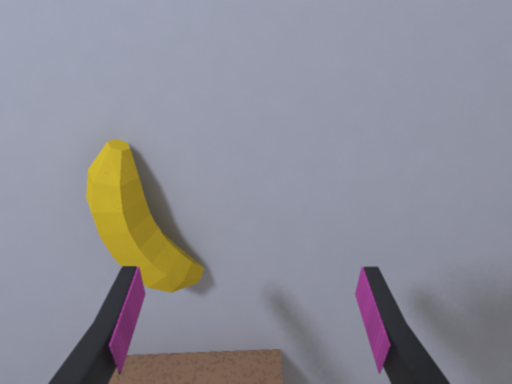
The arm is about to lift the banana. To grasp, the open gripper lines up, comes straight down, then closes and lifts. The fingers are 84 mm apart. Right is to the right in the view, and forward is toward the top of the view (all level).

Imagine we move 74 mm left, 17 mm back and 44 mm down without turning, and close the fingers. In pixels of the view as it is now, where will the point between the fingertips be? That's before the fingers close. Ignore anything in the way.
[108, 240]

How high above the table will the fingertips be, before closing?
36 mm

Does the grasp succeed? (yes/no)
no

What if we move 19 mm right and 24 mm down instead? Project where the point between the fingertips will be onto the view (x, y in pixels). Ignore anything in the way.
[293, 240]

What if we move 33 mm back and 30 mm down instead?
[251, 280]

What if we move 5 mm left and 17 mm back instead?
[239, 309]

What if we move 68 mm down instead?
[251, 186]

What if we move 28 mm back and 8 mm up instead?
[251, 342]

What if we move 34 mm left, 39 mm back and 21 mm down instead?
[182, 304]

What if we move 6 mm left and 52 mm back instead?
[239, 358]

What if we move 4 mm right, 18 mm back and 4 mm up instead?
[259, 318]
